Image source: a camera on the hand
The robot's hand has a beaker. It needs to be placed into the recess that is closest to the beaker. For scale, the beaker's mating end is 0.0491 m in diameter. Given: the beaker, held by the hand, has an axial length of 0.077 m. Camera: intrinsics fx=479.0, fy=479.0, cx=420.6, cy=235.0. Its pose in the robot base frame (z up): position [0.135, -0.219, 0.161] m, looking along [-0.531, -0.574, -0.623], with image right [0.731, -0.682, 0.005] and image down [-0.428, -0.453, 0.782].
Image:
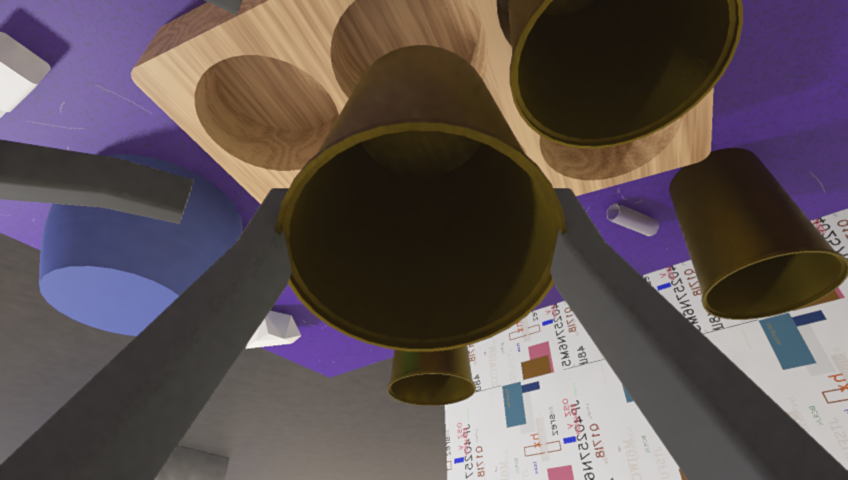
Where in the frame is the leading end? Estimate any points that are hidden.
(421, 117)
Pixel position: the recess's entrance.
(409, 62)
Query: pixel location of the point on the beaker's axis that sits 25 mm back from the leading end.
(421, 150)
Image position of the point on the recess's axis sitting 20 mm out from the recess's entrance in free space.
(409, 92)
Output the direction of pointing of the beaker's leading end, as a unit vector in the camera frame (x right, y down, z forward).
[0.00, -0.60, 0.80]
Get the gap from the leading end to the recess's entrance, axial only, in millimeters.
34.9 mm
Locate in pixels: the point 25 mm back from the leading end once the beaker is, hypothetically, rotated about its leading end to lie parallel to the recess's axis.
(421, 167)
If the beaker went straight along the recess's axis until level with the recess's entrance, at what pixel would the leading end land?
(420, 62)
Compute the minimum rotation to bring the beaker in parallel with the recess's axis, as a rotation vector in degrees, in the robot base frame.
[11, -10, 0]
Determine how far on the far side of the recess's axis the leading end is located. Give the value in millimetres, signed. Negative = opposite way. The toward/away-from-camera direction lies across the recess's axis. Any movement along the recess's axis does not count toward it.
-0.2
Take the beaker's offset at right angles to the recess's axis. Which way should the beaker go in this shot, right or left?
It should go left.
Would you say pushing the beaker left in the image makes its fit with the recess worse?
No
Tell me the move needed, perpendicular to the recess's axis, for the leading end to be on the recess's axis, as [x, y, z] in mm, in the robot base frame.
[-3.3, 2.8, 0.0]
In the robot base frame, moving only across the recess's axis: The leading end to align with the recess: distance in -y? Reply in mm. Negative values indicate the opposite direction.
-2.8
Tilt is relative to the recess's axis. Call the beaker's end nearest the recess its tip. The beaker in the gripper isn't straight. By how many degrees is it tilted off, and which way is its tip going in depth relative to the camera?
14.7°, tip away from the camera
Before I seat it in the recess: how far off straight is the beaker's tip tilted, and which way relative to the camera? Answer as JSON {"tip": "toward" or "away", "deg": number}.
{"tip": "away", "deg": 14.7}
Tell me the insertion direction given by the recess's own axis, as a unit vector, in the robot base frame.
[0.00, 0.00, -1.00]
